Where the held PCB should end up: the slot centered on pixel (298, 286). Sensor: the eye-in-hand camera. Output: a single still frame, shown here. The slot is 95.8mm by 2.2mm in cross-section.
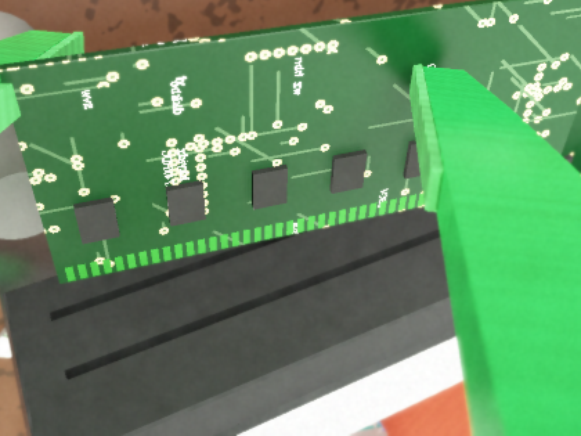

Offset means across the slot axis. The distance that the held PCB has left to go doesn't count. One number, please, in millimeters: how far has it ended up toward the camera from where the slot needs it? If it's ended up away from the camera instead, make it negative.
+3 mm
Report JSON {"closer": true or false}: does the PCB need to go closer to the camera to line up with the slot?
{"closer": false}
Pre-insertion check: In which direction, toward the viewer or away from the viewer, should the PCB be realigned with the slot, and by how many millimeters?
Away from the viewer, 3 mm
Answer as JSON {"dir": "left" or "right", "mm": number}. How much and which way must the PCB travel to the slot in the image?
{"dir": "left", "mm": 5}
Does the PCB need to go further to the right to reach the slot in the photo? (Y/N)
N
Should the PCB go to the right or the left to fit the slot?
It should go to the left.
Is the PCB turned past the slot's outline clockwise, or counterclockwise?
clockwise
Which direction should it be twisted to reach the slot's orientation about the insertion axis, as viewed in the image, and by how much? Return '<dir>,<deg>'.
counterclockwise,9
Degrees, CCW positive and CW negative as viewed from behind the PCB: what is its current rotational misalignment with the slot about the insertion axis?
-9°
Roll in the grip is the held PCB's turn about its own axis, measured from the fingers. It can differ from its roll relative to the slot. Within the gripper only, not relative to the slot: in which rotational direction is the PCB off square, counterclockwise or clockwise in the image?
Counterclockwise
